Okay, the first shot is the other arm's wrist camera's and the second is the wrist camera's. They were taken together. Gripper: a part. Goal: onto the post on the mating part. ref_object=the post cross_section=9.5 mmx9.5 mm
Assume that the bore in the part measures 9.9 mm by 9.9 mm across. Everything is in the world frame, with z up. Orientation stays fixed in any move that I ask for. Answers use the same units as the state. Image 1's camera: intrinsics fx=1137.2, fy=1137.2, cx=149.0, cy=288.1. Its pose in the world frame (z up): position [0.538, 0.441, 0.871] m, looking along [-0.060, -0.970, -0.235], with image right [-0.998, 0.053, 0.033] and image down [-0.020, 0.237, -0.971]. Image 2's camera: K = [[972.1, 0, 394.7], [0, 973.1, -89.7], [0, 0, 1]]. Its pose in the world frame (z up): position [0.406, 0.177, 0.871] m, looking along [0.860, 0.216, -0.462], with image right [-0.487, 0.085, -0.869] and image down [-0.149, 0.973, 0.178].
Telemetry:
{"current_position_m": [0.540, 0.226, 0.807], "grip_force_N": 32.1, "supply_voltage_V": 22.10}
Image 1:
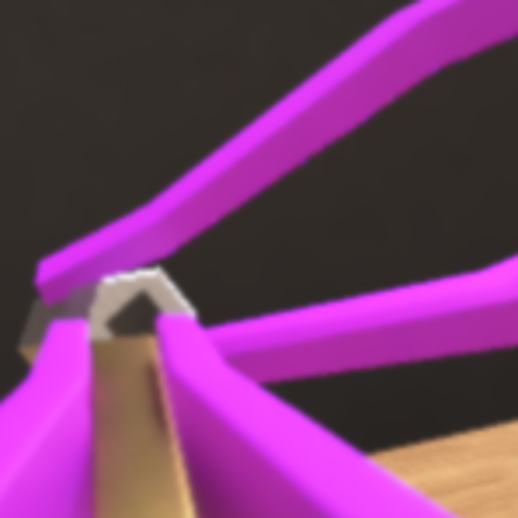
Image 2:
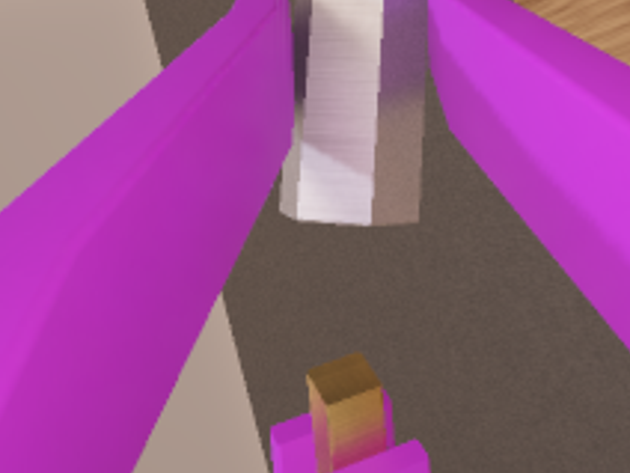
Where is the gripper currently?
[0.540, 0.226, 0.807]
